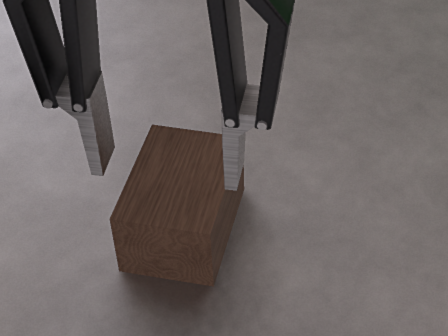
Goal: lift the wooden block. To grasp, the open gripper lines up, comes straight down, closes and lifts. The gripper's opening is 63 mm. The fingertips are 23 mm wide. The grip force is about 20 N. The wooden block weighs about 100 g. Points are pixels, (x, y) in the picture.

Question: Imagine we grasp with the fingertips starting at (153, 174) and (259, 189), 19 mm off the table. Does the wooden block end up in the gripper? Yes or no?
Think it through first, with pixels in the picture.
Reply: Way in: a finger hits the wooden block at (137, 157).
Answer: No
